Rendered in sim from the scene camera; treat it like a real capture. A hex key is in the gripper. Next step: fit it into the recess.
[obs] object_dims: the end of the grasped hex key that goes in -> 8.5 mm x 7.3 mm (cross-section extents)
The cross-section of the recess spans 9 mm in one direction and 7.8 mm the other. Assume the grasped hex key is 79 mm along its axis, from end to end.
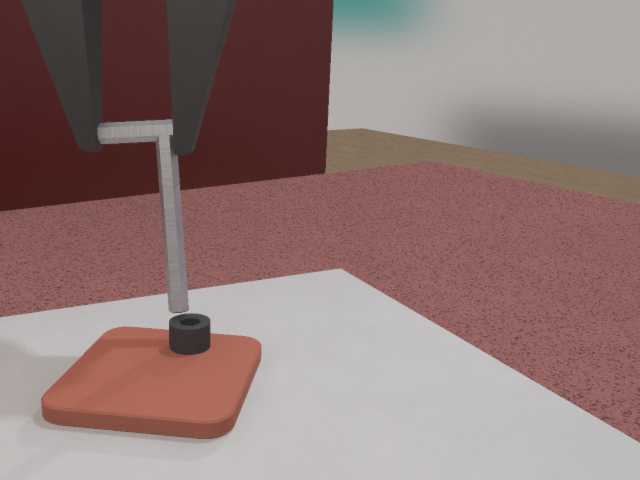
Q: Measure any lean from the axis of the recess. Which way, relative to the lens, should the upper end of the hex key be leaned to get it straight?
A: Toward the lens
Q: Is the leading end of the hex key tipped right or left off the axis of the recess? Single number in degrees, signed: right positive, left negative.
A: 3
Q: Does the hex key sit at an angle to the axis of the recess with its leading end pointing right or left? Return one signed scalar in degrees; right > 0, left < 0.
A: 3
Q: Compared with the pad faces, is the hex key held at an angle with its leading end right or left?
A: Right
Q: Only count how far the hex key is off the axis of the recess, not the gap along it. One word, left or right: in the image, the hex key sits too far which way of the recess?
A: left
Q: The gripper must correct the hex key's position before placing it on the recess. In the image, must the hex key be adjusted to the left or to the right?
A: To the right
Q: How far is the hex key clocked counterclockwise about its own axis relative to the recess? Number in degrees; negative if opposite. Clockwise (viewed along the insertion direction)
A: 7
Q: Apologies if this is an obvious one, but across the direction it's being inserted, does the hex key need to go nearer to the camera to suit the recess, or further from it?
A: nearer
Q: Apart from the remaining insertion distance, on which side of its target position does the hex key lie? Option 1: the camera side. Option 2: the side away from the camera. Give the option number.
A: 2
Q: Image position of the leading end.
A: (179, 311)
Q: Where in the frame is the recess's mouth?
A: (189, 321)
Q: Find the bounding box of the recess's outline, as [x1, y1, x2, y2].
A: [179, 317, 200, 325]
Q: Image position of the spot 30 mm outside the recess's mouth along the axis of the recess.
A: (189, 252)
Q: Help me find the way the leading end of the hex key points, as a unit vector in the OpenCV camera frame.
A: [0.05, 0.99, 0.11]
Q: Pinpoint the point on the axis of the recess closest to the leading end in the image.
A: (189, 316)
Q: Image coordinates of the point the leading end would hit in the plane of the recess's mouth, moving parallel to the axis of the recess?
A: (179, 316)
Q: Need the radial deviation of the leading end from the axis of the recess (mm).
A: 7
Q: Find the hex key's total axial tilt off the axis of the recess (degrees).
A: 11
